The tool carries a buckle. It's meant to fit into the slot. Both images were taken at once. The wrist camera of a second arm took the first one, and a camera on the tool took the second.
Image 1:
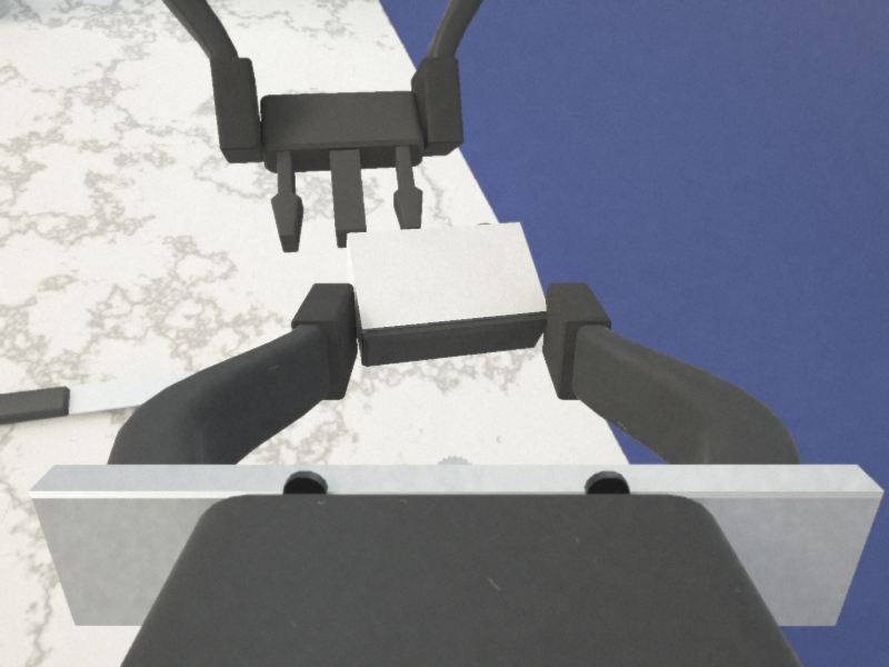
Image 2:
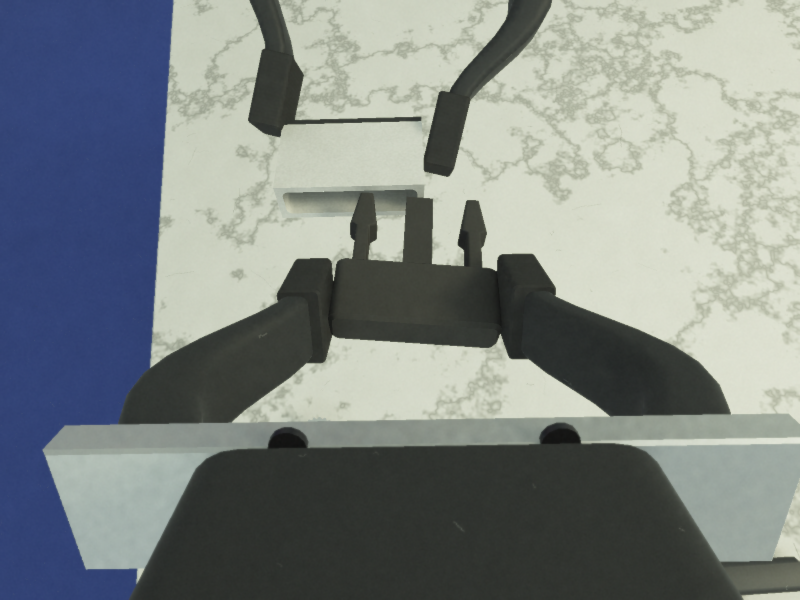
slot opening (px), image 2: (350, 201)
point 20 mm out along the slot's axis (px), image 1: (418, 184)
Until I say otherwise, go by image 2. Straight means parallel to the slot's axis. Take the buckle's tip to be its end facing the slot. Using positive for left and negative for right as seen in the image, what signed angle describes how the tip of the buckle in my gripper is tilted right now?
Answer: -3°
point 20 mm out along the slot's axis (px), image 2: (348, 258)
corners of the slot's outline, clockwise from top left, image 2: (281, 192), (417, 189), (417, 210), (287, 213)
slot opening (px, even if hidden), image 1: (432, 244)
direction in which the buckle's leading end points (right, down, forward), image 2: [0.05, -0.81, 0.59]
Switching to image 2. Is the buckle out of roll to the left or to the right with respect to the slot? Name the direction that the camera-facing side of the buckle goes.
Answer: right
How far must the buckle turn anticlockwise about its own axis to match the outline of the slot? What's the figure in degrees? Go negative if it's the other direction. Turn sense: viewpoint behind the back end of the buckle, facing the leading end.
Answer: 4
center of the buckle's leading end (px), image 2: (418, 206)
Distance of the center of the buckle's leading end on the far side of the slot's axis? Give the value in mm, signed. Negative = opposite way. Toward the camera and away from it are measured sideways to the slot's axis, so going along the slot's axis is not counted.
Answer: -1.5
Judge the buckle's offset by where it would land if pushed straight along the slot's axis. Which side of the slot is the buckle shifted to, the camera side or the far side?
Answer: The camera side, 1.5 mm.
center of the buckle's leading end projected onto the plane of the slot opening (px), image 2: (418, 199)
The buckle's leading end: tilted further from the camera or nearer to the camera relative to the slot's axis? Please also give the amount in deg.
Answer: further, 5°
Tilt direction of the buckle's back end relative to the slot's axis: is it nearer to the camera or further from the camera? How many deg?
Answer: nearer, 5°
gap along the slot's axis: 2.7 mm
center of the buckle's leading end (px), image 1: (351, 240)
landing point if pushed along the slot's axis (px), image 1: (353, 248)
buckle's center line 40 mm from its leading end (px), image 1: (341, 114)
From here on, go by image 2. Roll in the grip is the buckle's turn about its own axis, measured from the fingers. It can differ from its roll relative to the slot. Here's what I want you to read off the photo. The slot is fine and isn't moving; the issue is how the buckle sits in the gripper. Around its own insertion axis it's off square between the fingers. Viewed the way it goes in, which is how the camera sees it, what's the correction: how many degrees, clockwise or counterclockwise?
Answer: 4 degrees counterclockwise
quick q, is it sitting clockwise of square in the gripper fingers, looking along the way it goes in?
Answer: yes
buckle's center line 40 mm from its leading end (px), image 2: (414, 322)
